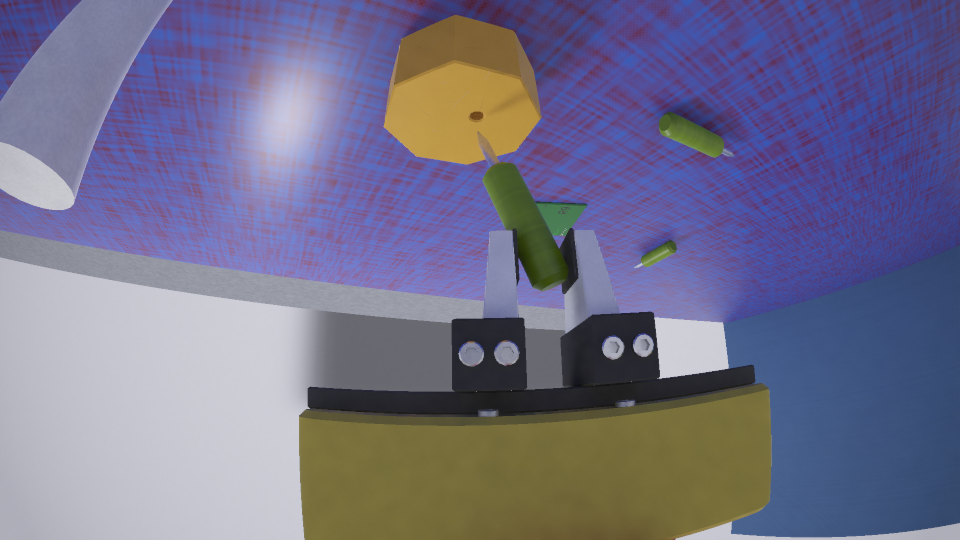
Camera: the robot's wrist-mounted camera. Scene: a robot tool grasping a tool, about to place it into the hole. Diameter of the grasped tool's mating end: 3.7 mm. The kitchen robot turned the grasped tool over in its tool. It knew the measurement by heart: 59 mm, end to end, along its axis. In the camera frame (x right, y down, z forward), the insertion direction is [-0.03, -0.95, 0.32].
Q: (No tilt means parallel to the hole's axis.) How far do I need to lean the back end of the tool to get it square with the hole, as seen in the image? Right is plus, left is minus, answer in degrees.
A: -20.7°
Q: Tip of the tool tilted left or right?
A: Left
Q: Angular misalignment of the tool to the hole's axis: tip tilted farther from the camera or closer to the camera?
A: closer
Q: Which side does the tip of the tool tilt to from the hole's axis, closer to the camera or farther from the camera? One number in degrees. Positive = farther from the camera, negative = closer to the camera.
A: -2.2
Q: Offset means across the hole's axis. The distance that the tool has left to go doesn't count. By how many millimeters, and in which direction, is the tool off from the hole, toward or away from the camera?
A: 3.0 mm away from the camera
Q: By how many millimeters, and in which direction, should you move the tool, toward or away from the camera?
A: 3.0 mm toward the camera
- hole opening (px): (477, 116)
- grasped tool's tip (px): (477, 131)
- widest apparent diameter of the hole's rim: 14 px
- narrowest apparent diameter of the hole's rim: 9 px
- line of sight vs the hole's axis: 48.5°
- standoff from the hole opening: 4.2 mm
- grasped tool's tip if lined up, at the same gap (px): (477, 126)
